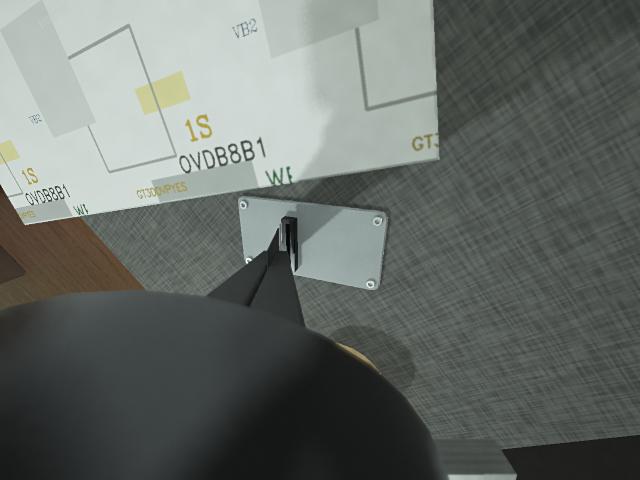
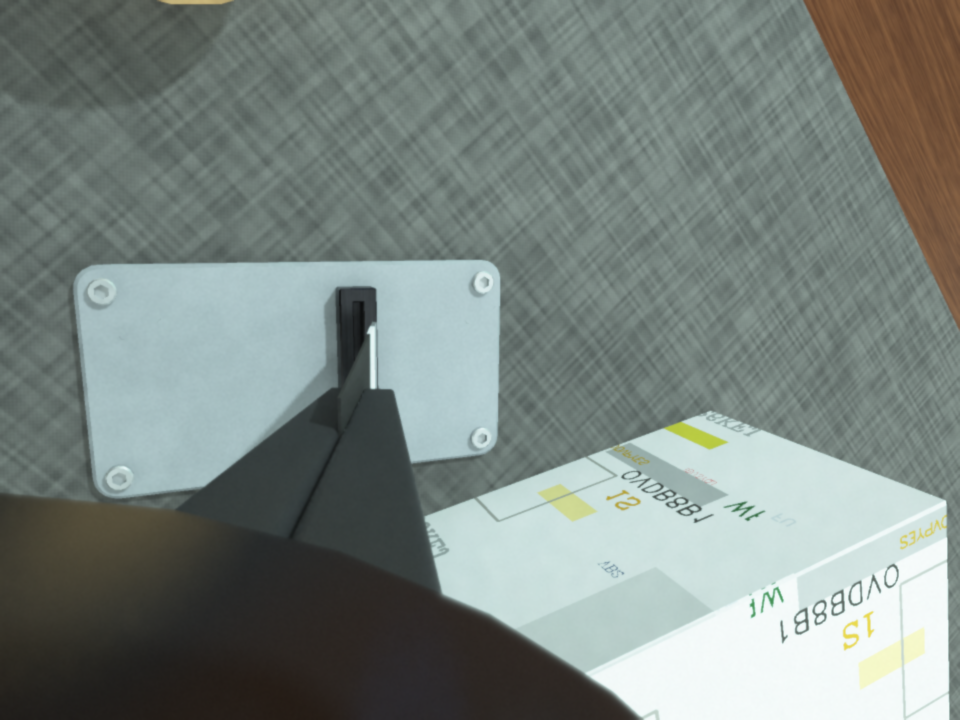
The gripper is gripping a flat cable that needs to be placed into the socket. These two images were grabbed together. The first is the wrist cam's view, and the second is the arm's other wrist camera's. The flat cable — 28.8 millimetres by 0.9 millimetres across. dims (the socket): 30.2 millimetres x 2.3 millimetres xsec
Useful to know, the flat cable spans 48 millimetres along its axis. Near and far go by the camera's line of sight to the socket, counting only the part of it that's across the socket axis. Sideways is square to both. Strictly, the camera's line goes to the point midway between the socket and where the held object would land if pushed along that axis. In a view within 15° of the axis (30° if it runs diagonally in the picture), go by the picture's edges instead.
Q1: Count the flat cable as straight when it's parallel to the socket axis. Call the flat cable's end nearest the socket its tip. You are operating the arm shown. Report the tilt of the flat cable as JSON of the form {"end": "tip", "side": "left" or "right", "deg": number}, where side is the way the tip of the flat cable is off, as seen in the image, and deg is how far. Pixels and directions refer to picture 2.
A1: {"end": "tip", "side": "right", "deg": 20}
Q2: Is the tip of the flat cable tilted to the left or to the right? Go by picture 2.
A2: The tip is tilted to the right.
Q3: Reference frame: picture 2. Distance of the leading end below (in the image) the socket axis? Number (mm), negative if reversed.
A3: 3
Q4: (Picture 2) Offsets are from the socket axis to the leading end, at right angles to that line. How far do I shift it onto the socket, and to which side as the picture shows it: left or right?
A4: 2 mm to the left
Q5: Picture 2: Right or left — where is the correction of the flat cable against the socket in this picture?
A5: Left
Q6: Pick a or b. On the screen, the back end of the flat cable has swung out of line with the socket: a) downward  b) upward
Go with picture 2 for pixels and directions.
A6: a
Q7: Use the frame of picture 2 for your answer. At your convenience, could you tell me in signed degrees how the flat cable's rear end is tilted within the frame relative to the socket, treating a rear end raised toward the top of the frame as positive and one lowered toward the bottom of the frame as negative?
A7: -6°
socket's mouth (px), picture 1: (288, 246)
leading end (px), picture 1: (280, 246)
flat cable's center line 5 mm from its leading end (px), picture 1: (279, 249)
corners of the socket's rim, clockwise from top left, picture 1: (285, 224), (289, 224), (290, 267), (287, 266)
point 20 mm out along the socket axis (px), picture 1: (273, 260)
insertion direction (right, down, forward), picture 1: [0.32, -0.38, 0.87]
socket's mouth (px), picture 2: (359, 365)
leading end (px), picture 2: (374, 382)
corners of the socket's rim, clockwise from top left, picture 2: (353, 302), (363, 302), (365, 426), (356, 427)
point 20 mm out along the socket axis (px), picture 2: (379, 384)
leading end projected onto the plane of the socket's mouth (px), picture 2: (368, 376)
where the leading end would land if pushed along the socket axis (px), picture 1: (285, 242)
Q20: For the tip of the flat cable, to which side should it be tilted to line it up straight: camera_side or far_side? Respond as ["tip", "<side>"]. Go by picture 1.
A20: ["tip", "camera_side"]
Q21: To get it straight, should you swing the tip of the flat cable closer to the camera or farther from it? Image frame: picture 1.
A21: closer
